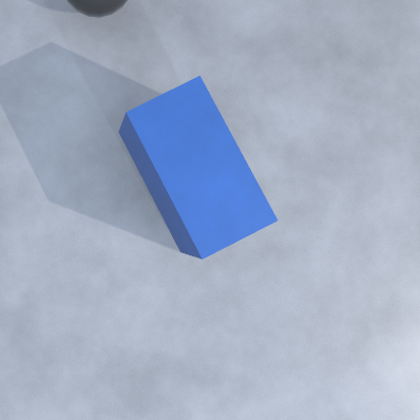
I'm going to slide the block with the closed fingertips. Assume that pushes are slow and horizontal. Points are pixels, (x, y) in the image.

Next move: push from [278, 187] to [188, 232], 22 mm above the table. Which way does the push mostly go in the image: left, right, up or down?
left

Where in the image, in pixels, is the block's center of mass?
[189, 171]

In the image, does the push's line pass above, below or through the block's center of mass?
Below it

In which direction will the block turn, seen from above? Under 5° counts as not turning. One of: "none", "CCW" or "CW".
CW
